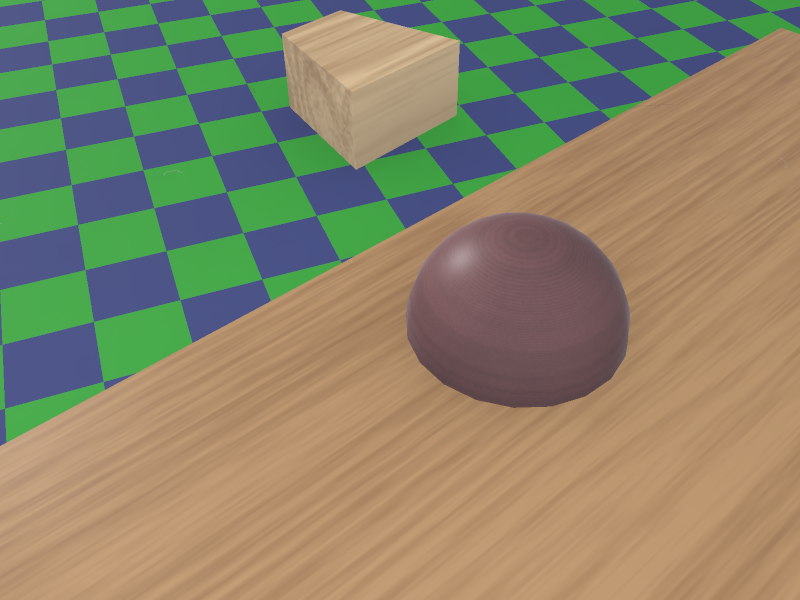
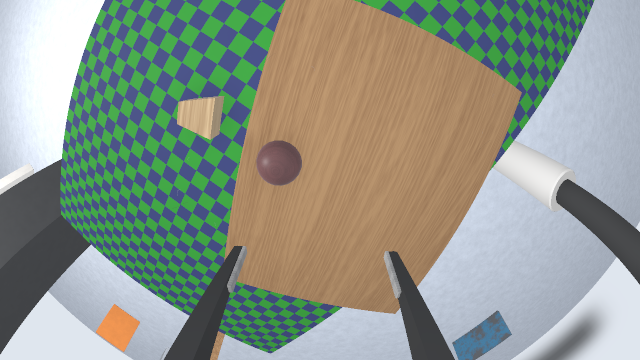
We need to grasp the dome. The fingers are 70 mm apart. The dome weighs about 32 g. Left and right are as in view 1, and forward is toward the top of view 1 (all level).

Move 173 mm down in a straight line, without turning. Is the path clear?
Yes
